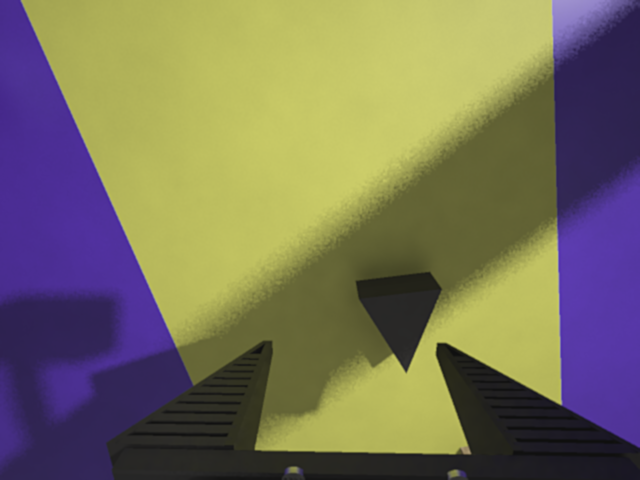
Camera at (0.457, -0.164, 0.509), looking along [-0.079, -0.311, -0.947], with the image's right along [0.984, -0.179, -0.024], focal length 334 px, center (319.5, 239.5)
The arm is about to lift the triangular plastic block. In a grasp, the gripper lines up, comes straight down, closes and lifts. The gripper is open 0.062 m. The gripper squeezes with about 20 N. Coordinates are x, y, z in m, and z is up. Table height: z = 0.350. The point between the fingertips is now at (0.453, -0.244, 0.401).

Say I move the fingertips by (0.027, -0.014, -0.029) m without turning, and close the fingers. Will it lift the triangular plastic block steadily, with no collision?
No

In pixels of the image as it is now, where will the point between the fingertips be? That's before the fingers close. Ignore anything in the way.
(411, 326)

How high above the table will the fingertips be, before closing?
0.022 m

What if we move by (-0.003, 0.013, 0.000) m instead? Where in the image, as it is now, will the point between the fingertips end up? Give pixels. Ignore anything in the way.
(340, 319)

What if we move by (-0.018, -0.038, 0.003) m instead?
(324, 435)
